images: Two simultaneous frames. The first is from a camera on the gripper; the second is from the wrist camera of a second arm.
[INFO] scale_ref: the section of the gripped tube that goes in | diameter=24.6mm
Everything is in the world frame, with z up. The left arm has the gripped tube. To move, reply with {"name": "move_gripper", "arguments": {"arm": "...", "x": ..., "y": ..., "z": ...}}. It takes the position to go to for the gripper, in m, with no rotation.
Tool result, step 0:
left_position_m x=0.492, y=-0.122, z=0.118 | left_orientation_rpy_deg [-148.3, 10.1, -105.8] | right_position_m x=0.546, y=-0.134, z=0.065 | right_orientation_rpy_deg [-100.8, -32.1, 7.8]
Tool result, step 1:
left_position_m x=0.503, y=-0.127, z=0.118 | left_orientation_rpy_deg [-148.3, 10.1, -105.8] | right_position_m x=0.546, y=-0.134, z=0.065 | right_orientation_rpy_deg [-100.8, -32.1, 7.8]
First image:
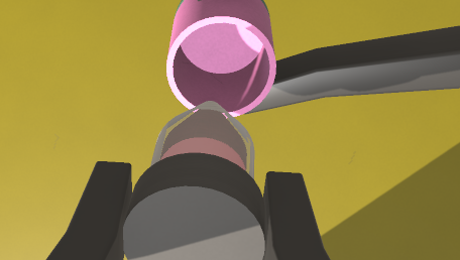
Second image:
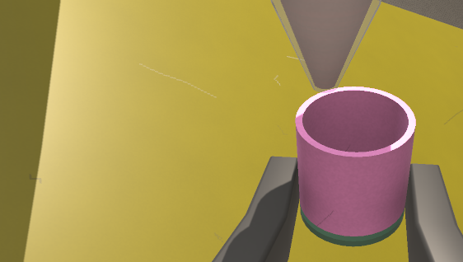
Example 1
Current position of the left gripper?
x=0.503, y=-0.127, z=0.118
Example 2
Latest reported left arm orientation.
[-148.3, 10.1, -105.8]
